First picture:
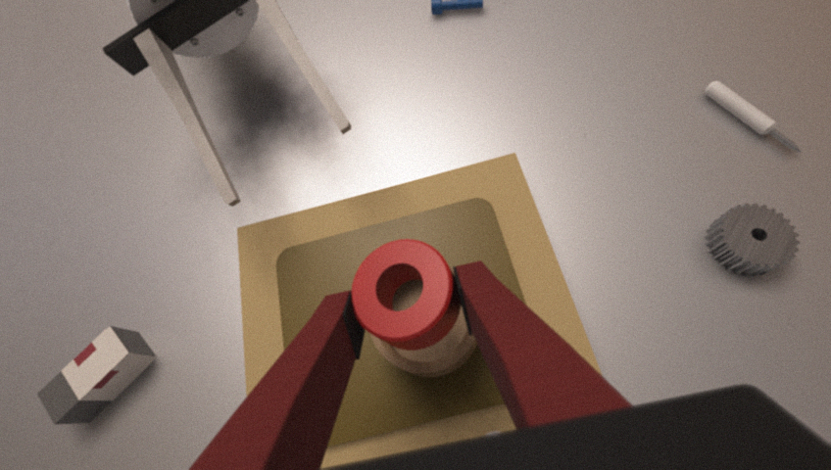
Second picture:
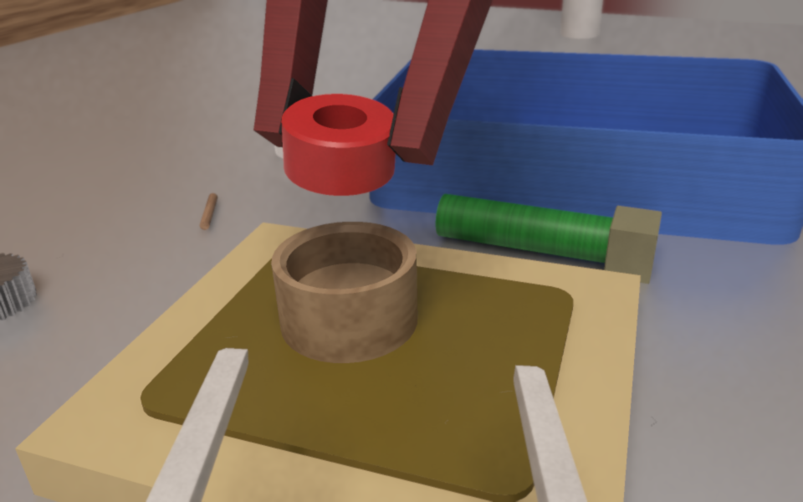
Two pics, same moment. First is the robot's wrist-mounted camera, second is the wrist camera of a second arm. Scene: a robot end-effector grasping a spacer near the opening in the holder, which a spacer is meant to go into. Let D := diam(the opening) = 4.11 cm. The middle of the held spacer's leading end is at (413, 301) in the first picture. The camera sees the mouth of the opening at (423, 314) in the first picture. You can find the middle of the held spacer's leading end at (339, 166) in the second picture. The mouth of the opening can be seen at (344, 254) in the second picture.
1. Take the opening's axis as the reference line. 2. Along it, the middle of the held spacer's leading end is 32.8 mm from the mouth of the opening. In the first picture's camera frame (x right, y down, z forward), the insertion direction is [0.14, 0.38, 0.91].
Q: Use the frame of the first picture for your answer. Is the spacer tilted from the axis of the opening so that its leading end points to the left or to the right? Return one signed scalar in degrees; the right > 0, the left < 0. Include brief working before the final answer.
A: Leading end at (413, 301)
10 mm back along its center line: (405, 293)
If it were straight, that would be at (409, 294)
The difference has a component of 3.9 px to the left
At about 2.77 px/mm, that's 3.9 / 2.77 = 1.4 mm
Its tail end leans asin(1.4 / 10) = 8° that way, so its leading end points to the right
=> 8
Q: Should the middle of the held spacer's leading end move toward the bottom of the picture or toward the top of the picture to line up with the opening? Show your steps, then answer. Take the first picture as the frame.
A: Leading end at (413, 301), opening at (423, 314)
Gap along the axis ≈ 32.8 mm
Pushed straight in, it lands at (423, 317)
Its miss has a component of 3.4 px toward the bottom of the picture
Scale that way ≈ 2.22 px/mm
Offset = 3.4 / 2.22 = 1.5 mm
=> Up
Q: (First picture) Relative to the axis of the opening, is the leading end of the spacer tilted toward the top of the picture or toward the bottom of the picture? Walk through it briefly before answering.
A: Leading end at (413, 301)
10 mm back along its center line: (405, 293)
If it were straight, that would be at (409, 294)
The difference has a component of 1.6 px toward the top of the picture
At about 2.75 px/mm, that's 1.6 / 2.75 = 0.6 mm
Its tail end leans asin(0.6 / 10) = 3° that way, so its leading end points toward the bottom of the picture
=> Down
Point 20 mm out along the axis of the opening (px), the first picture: (417, 304)
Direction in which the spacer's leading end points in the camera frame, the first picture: [0.28, 0.42, 0.86]
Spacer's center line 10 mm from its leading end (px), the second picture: (339, 139)
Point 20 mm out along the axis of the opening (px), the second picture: (340, 203)
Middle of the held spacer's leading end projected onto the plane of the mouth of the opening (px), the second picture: (346, 252)
